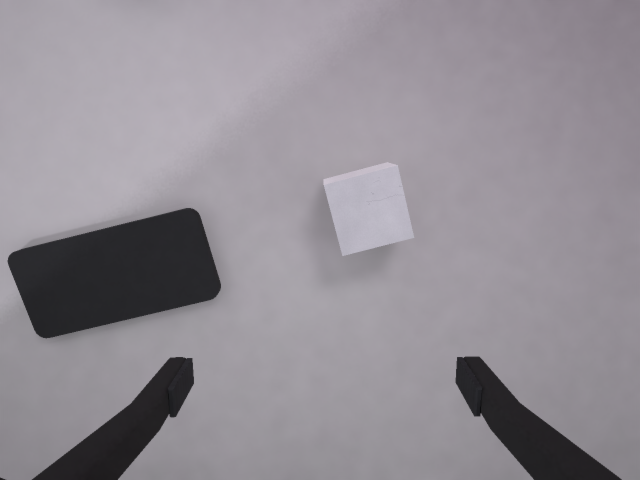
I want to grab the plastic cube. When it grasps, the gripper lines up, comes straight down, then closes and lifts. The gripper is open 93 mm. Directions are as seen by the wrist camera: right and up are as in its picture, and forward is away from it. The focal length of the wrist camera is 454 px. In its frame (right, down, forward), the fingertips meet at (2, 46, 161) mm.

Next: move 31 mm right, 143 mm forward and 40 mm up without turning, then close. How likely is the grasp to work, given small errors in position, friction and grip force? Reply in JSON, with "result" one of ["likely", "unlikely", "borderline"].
{"result": "unlikely"}

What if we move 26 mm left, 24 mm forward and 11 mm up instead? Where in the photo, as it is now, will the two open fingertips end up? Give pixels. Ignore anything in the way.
(147, 327) and (374, 326)

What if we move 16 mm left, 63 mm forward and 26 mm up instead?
(197, 280) and (385, 279)

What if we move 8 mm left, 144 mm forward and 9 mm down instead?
(241, 321) and (380, 321)

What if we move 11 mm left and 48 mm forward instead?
(198, 340) and (400, 339)
